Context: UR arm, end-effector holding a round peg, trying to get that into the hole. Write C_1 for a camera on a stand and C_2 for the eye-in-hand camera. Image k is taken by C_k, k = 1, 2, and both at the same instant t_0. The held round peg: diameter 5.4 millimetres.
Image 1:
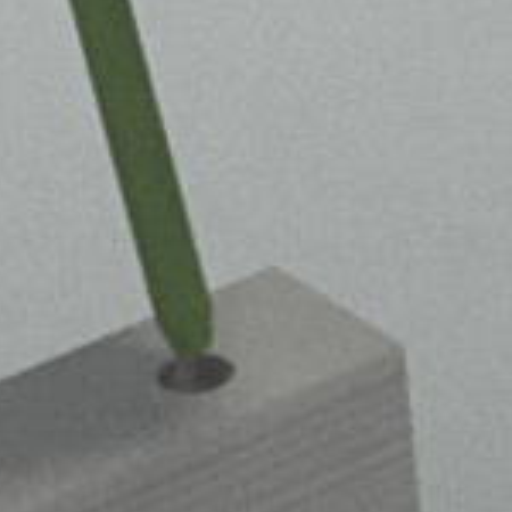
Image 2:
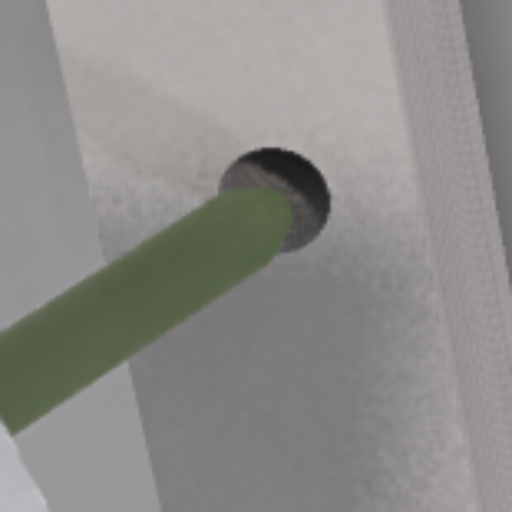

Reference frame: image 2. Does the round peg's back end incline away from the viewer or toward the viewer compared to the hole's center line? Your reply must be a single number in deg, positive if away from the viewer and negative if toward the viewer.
10
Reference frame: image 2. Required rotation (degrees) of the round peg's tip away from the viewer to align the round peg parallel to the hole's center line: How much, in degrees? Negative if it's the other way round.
10
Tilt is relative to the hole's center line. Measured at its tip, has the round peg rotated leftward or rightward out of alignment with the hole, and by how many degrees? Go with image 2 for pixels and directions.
Rightward, 18°
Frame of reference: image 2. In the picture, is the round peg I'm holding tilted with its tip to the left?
No
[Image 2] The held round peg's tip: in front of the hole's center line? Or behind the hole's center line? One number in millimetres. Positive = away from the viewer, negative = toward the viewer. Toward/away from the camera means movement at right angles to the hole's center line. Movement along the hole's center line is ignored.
-0.1
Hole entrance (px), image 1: x=195, y=373
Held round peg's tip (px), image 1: x=193, y=350
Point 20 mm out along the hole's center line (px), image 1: x=171, y=180
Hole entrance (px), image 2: x=273, y=201
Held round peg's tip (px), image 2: x=268, y=212
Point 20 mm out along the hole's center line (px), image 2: x=217, y=316
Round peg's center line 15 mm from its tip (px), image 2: x=143, y=294
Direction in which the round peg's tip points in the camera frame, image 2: [0.63, -0.37, 0.68]
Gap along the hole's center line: 2.5 mm
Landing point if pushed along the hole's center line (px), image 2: x=274, y=199
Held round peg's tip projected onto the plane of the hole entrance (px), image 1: x=196, y=373
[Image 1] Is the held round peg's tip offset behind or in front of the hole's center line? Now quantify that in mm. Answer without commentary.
0.0 mm
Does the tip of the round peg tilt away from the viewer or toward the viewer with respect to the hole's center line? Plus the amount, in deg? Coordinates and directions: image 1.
19° toward
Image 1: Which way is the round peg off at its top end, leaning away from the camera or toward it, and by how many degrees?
Away from the camera, 19°
